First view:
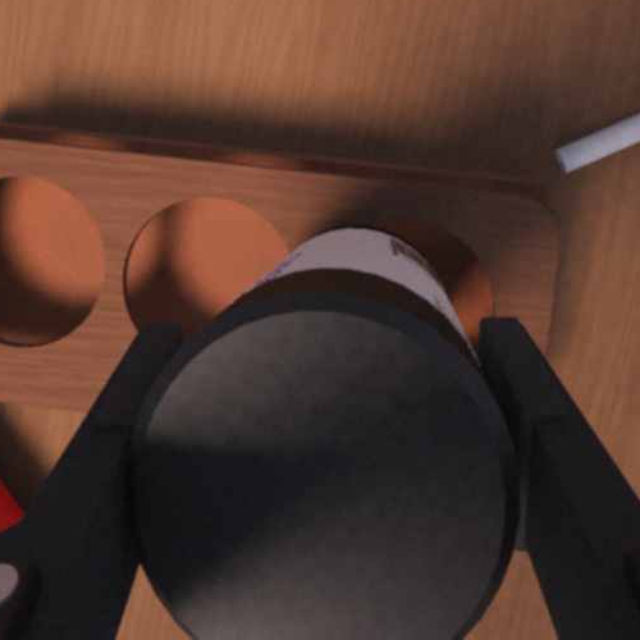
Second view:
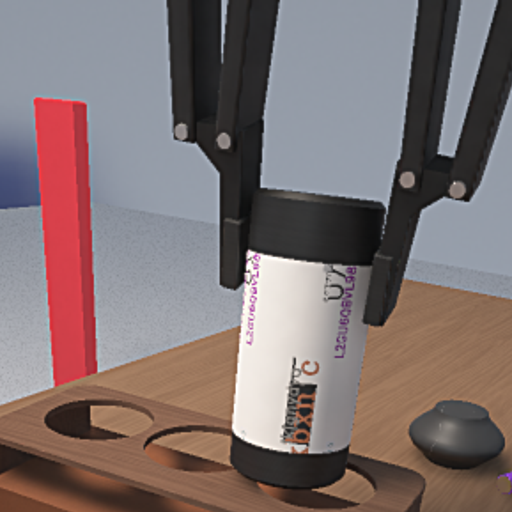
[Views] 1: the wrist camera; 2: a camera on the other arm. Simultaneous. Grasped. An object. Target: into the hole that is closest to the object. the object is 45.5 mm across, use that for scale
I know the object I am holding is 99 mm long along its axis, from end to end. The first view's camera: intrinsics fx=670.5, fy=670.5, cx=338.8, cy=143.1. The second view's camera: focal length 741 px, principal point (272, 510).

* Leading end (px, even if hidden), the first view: (357, 311)
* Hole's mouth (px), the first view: (403, 308)
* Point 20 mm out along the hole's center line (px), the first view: (406, 334)
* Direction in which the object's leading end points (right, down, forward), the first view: [0.07, 0.04, 1.00]
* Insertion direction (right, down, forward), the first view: [0.07, -0.05, 1.00]
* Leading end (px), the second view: (287, 469)
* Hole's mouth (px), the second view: (315, 480)
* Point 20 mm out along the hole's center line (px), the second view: (321, 432)
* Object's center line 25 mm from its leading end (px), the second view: (294, 407)
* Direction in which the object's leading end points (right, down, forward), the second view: [-0.11, 0.91, 0.40]
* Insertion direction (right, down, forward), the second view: [-0.07, 0.87, 0.48]
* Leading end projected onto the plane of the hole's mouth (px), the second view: (286, 473)
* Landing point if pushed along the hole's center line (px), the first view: (357, 309)
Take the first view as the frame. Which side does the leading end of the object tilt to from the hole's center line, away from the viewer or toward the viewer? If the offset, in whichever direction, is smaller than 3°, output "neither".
Away
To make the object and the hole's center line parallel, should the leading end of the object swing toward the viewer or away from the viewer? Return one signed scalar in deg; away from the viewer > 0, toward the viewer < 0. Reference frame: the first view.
-5
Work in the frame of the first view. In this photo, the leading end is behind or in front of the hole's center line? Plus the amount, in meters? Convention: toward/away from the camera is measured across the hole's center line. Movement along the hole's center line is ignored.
0.0008 m behind
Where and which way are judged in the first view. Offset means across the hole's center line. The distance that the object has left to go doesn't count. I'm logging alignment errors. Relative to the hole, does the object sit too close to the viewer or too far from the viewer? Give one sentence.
It sits too far from the viewer.
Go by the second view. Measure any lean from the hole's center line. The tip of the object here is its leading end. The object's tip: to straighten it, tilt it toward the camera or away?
Away, by 5°.
